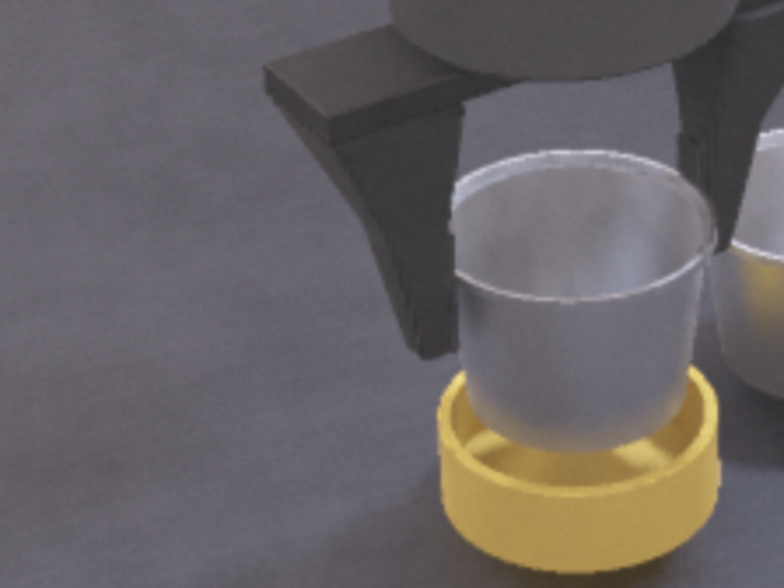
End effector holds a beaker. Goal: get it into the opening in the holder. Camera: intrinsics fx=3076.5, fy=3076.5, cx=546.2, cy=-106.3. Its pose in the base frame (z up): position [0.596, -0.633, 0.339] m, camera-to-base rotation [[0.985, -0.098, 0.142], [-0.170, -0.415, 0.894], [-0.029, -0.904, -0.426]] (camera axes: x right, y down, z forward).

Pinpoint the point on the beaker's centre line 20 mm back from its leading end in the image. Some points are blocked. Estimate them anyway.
(574, 294)

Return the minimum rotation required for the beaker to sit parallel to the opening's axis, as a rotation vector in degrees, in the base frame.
[0, 0, 0]

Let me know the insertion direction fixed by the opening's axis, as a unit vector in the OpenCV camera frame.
[0.03, 0.90, 0.43]

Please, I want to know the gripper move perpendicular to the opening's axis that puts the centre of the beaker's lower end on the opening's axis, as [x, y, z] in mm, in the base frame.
[0.0, 0.0, 0.0]

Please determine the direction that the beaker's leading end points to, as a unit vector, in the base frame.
[0.00, 0.00, -1.00]

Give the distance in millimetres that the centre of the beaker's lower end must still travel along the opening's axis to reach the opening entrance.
4.7 mm

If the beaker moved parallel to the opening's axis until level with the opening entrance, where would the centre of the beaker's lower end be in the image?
(577, 410)

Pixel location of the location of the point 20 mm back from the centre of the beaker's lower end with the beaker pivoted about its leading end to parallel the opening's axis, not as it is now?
(574, 294)

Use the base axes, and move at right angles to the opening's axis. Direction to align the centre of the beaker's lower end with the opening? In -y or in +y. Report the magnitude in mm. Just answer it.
0.0 mm

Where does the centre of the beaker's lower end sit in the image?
(577, 388)

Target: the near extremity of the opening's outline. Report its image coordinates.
(580, 487)

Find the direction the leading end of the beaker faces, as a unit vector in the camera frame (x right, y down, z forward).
[0.03, 0.90, 0.43]

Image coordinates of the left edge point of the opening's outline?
(449, 414)

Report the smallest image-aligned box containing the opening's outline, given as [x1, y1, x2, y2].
[449, 339, 705, 487]

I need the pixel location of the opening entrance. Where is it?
(577, 410)
